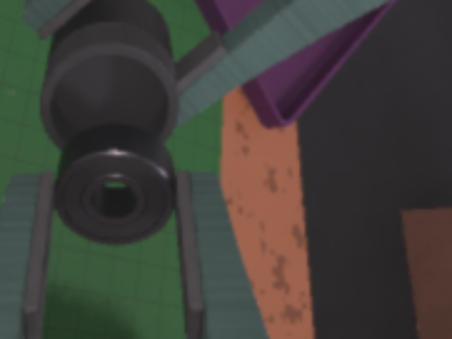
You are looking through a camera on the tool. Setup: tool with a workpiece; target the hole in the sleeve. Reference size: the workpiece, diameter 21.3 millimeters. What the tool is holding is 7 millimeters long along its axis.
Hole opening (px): (109, 108)
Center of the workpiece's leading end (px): (116, 170)
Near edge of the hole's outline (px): (110, 54)
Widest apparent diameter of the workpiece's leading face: 116 px
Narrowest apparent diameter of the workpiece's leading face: 90 px
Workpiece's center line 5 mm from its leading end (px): (114, 192)
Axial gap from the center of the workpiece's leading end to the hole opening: 1.5 mm
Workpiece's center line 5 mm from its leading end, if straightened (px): (116, 189)
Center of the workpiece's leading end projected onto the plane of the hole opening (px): (116, 164)
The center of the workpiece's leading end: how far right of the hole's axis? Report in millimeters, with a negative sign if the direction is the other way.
1.3
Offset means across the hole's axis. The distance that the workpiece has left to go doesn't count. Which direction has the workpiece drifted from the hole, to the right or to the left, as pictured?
It has drifted to the right.
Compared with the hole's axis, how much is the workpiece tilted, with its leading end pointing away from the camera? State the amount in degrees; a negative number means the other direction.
-7.1
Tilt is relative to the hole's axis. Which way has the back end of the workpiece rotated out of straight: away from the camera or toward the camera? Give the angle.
Away from the camera, 7.1°
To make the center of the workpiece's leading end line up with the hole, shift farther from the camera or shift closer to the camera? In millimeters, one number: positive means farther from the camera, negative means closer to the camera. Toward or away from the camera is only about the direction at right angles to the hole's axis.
-11.7
